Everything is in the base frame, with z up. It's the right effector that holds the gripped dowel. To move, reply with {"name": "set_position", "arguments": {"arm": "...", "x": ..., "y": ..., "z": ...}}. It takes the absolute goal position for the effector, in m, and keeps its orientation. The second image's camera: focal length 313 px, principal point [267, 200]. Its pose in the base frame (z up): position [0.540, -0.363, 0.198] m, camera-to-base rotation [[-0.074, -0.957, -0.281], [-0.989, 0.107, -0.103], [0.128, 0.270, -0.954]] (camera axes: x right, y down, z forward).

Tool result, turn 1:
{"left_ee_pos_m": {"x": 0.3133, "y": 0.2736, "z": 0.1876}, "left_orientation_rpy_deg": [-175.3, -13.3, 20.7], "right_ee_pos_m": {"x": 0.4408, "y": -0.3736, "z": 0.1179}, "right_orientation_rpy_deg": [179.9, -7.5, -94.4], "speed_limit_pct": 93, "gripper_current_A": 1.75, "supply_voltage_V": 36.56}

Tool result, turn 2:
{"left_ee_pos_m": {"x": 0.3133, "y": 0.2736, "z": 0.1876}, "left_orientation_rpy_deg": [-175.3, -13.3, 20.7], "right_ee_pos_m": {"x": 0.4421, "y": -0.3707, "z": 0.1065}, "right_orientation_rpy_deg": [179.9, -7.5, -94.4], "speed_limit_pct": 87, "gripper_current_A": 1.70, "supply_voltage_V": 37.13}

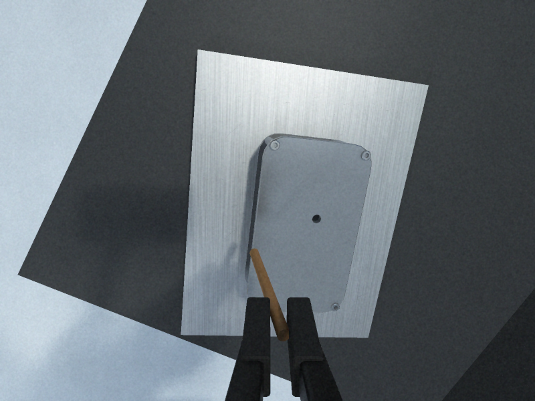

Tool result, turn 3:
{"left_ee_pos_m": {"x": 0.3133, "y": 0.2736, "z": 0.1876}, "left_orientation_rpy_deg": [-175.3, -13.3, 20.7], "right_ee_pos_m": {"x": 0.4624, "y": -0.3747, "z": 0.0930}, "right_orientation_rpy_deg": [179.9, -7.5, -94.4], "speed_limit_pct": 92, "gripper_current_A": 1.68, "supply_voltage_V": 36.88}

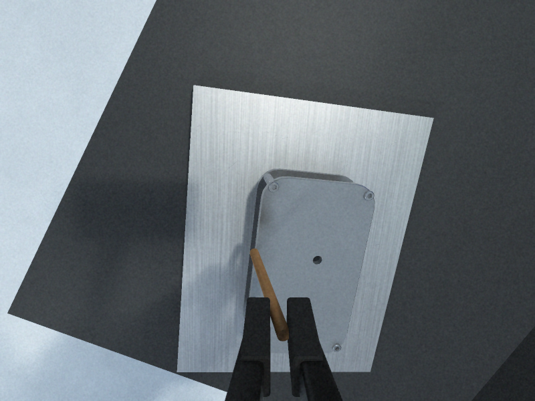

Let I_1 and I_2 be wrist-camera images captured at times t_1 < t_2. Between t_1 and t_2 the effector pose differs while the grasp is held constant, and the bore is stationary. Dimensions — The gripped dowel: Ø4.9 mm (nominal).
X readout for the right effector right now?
0.4624
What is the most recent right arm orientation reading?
[179.9, -7.5, -94.4]
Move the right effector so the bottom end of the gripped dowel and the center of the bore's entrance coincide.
{"name": "set_position", "arguments": {"arm": "right", "x": 0.4512, "y": -0.4109, "z": 0.0904}}
